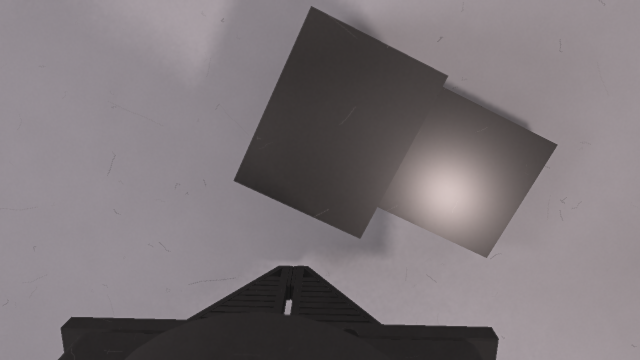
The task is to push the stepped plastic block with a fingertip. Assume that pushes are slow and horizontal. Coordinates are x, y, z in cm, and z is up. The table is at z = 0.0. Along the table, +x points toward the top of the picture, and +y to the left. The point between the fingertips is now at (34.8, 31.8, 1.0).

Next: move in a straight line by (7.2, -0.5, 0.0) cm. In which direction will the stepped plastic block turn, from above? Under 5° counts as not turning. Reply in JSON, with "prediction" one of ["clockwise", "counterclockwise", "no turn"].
{"prediction": "clockwise"}

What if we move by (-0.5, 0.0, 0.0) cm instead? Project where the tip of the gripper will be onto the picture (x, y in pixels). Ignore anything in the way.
(293, 286)

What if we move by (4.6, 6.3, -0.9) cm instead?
(115, 143)

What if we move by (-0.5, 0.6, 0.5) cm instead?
(276, 291)
